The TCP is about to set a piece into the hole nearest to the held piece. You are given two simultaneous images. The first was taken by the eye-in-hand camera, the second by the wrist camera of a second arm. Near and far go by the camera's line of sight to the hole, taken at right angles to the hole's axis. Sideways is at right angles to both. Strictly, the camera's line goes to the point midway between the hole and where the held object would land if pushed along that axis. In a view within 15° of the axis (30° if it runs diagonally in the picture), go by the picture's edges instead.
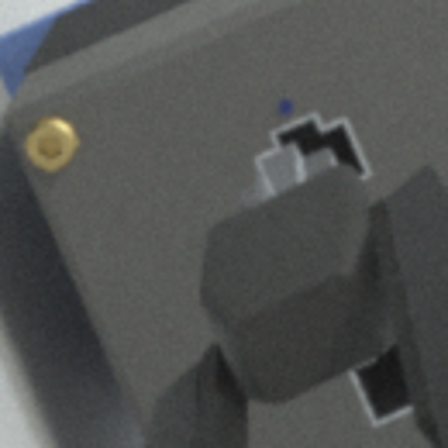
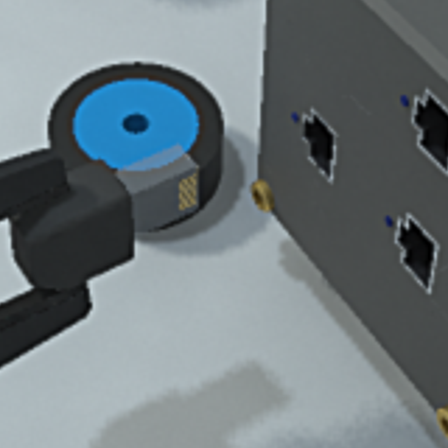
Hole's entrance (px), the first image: (312, 166)
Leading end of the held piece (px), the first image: (296, 194)
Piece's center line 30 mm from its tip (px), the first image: (306, 312)
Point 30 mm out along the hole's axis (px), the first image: (325, 259)
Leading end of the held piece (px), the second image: (188, 176)
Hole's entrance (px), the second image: (321, 145)
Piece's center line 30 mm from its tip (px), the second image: (45, 240)
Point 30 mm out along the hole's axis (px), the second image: (187, 206)
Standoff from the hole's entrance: 26.0 mm
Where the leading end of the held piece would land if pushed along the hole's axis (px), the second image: (302, 125)
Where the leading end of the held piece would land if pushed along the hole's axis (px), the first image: (289, 123)
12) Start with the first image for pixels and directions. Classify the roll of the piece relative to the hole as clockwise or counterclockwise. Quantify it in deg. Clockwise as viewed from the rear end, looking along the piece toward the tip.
Counterclockwise, 2 deg
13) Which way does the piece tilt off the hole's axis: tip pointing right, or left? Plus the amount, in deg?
0 deg
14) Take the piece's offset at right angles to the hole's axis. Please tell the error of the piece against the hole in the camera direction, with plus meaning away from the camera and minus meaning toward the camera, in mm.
-6.0 mm
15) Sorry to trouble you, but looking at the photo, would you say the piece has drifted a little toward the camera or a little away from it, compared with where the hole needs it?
toward
